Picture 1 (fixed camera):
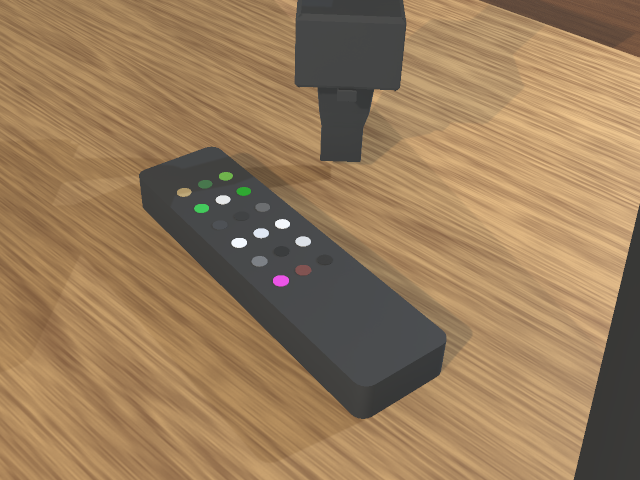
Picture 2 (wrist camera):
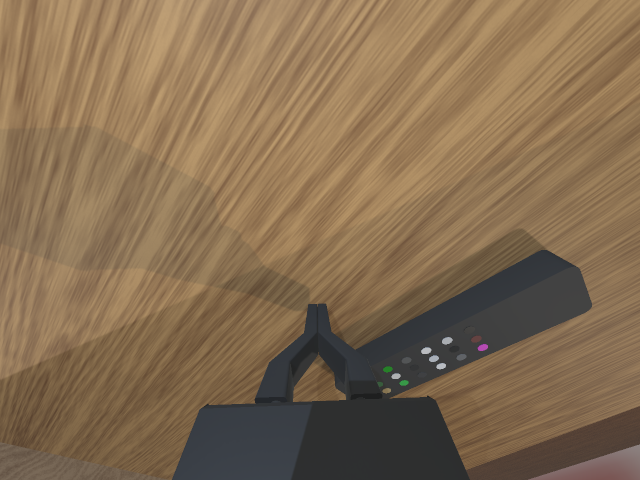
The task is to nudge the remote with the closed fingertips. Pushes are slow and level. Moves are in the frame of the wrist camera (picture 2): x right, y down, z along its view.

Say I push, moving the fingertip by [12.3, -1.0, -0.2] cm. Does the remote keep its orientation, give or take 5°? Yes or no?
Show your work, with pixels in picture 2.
The push goes from [317, 315] to [498, 302].
In picture 2, it goes mostly right.
The center of mass is at [442, 340].
The push's line passes above the center of mass.
Pushing right, above the center of mass, turns it clockwise.
Answer: No

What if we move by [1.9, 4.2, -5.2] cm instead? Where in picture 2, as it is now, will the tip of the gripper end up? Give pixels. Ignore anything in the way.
[357, 446]
